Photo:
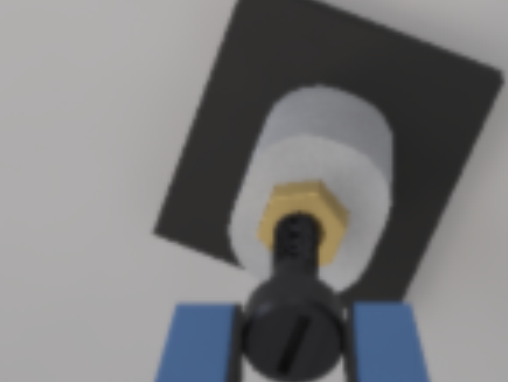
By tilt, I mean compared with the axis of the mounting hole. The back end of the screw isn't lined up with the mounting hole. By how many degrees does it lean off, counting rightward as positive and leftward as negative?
+6°

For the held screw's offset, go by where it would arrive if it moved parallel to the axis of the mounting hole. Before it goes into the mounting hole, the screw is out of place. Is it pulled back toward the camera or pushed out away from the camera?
Pulled back

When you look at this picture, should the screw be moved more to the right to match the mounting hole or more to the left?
right

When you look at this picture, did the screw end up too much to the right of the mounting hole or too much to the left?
left

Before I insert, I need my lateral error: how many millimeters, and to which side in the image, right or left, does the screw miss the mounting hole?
1.1 mm, left
